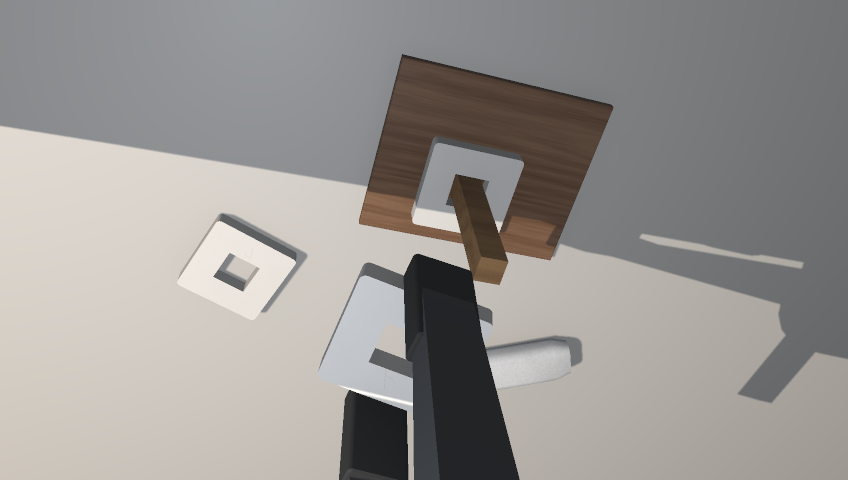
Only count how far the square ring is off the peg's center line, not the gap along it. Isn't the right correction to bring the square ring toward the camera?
No
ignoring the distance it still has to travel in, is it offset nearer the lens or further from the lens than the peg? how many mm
nearer the lens, 13.8 mm
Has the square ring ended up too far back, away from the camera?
No
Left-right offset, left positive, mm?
24.5 mm
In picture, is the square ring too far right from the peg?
No
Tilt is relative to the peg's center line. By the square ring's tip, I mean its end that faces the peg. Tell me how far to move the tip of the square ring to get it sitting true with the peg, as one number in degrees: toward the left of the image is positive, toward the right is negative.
9°
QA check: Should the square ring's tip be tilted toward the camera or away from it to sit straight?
The tip should be tilted 4° toward the camera.
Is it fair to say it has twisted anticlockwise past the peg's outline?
No
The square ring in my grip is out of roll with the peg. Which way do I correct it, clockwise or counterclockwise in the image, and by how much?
Counterclockwise, by 7°.
